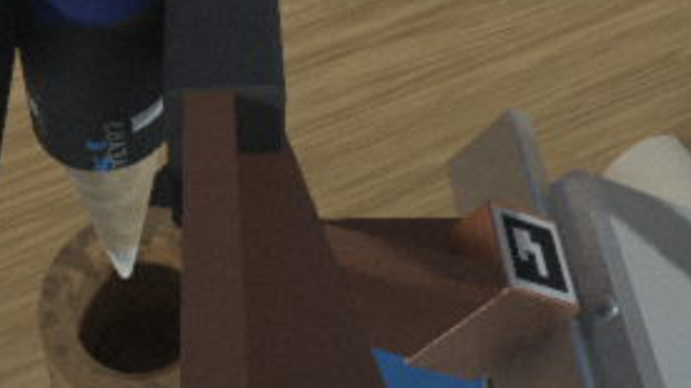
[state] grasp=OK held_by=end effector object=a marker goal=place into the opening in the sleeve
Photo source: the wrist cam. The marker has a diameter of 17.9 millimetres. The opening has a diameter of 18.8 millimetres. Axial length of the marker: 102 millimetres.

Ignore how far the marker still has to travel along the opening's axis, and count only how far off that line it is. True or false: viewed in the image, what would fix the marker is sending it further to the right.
True
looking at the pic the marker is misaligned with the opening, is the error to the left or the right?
to the left
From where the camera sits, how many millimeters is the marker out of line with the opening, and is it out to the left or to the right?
1.5 mm, to the left
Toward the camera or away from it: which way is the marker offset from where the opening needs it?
Away
